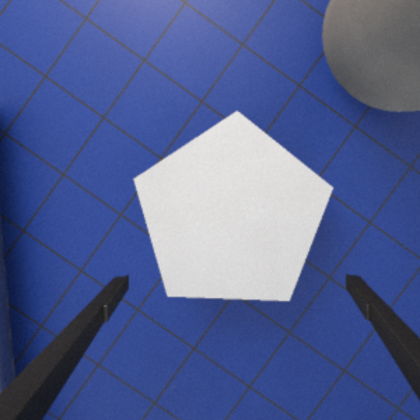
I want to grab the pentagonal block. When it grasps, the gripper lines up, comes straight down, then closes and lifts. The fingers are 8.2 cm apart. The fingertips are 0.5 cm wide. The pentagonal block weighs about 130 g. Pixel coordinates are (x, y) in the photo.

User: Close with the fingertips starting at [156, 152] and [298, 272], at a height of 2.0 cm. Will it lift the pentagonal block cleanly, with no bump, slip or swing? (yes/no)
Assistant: yes
